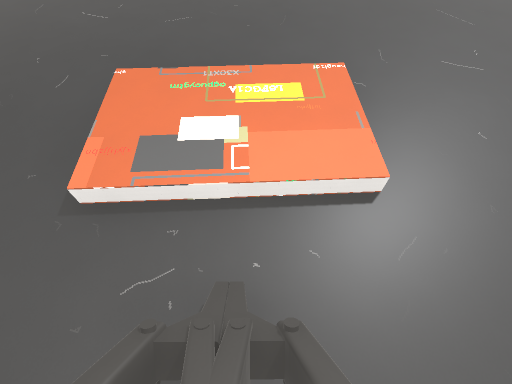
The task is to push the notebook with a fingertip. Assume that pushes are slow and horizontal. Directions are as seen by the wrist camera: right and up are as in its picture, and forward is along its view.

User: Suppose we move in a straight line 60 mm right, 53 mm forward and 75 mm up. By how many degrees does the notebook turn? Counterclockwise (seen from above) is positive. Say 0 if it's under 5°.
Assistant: 25

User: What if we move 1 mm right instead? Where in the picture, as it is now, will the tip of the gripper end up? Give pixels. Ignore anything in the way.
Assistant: [232, 295]

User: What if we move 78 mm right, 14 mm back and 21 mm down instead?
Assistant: [452, 370]
